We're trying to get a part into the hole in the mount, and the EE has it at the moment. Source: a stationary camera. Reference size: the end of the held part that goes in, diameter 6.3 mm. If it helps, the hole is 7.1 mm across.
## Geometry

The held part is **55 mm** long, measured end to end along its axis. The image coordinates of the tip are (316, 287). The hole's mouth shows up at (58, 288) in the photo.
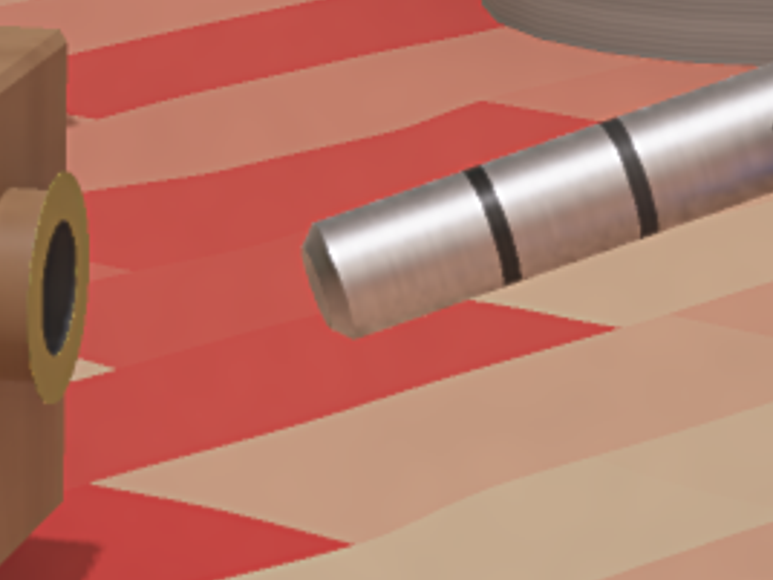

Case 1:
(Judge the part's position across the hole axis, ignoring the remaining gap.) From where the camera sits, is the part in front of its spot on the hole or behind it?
behind
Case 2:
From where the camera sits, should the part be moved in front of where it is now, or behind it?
in front
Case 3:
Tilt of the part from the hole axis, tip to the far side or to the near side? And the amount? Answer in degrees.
Near side, 19.8°
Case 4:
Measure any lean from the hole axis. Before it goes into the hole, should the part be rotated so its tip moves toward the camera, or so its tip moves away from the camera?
It should be rotated so its tip moves away from the camera.
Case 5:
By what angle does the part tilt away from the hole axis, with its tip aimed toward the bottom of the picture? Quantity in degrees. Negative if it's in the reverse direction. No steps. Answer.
23.3
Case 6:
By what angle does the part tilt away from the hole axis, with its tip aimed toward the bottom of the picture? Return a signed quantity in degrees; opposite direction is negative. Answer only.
23.3
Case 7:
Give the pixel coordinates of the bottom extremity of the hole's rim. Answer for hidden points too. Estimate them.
(53, 356)
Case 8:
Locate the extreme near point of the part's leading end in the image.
(319, 282)
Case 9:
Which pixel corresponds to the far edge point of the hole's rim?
(75, 289)
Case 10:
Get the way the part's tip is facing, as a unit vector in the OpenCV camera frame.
[-0.94, 0.33, -0.08]
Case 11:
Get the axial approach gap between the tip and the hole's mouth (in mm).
13 mm
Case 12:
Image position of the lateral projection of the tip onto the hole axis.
(304, 306)
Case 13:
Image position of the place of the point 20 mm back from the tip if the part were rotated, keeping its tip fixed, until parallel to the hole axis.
(703, 315)
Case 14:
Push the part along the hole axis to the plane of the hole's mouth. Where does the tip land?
(71, 269)
